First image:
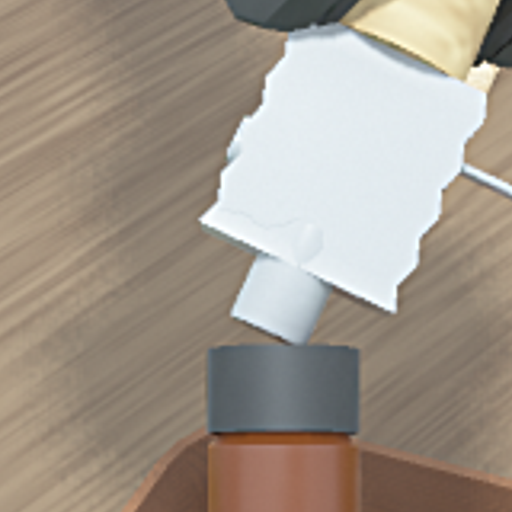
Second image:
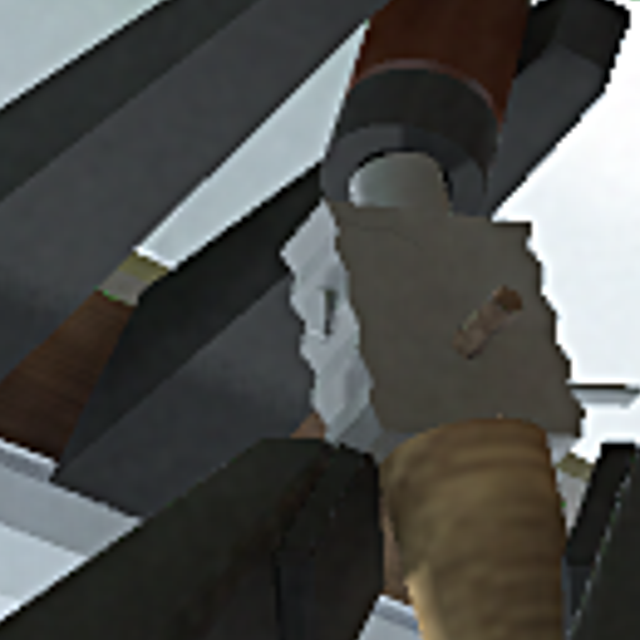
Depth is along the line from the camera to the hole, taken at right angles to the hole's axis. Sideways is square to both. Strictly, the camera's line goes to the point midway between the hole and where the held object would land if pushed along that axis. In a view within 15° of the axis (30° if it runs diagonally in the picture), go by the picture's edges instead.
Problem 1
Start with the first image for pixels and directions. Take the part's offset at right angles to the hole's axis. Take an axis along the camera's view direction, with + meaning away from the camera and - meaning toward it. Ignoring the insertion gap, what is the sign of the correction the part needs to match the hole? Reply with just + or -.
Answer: -

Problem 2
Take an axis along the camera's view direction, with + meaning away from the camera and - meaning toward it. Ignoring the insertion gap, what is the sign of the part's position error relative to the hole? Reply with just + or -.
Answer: +

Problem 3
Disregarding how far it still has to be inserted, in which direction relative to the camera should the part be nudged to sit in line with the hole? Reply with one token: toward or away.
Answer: toward

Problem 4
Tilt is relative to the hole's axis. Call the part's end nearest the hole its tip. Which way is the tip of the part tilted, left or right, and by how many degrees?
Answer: Left, 25 degrees

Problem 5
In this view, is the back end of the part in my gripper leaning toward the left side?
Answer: No

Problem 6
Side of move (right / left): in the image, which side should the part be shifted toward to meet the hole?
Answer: Right

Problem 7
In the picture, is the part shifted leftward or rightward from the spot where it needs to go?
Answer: It's shifted leftward.

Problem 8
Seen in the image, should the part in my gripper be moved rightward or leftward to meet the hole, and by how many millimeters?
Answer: Rightward, 1.2 mm
